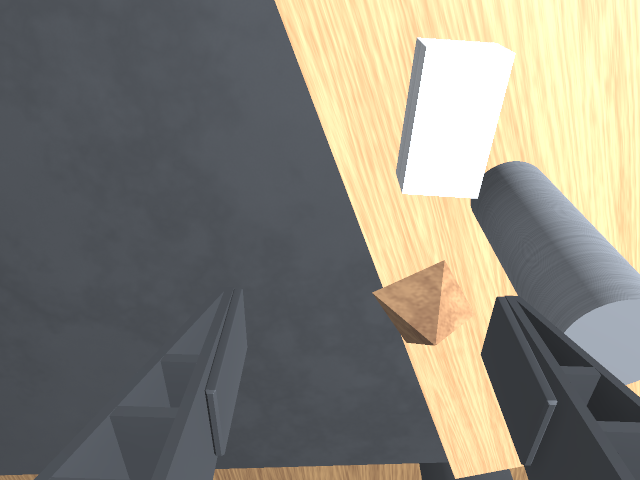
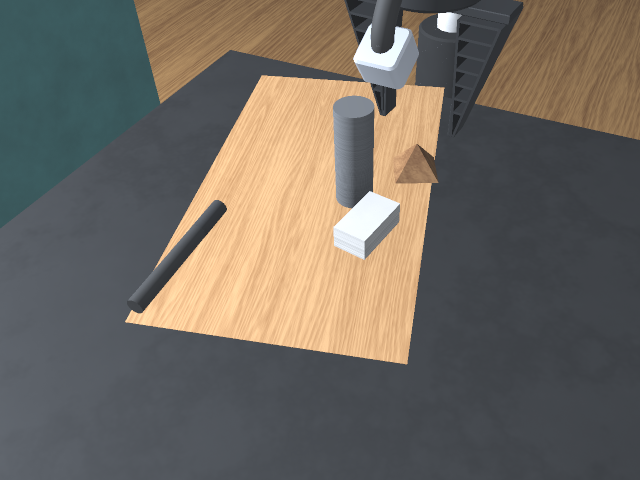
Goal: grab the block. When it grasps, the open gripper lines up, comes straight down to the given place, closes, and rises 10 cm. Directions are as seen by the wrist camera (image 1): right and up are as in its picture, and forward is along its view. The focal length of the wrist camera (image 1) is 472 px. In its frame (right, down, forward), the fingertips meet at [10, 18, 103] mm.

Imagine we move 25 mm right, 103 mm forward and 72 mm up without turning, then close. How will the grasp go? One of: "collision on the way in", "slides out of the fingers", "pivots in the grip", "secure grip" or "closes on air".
collision on the way in

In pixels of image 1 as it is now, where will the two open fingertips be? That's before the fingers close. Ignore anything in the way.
[339, 115] and [460, 119]

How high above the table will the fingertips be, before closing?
9 mm
